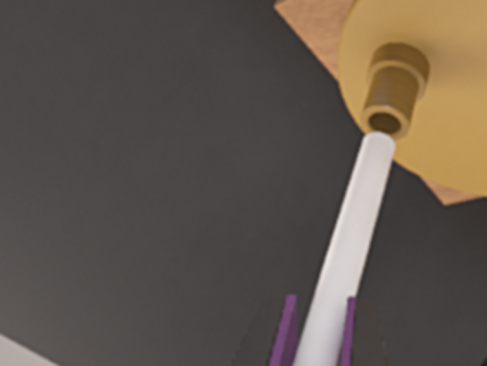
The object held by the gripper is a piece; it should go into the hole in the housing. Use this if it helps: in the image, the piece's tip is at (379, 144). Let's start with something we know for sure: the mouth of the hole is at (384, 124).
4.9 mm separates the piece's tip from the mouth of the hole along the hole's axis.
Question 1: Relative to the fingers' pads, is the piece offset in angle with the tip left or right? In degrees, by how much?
right, 10 deg

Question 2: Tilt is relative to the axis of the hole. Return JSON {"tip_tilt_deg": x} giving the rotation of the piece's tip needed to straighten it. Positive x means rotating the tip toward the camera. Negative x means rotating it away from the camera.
{"tip_tilt_deg": 7}

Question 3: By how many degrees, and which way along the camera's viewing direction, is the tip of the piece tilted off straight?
7° away from the camera

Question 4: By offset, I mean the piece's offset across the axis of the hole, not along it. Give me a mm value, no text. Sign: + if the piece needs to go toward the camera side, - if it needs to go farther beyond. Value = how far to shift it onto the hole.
3.4

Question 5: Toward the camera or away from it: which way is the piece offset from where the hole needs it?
Away
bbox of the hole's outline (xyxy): [368, 112, 400, 135]
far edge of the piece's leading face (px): (376, 155)
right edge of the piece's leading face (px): (394, 148)
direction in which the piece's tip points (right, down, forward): [0.18, -0.74, 0.65]
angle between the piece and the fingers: 27 deg
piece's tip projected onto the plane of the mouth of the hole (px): (382, 132)
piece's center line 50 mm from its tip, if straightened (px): (337, 296)
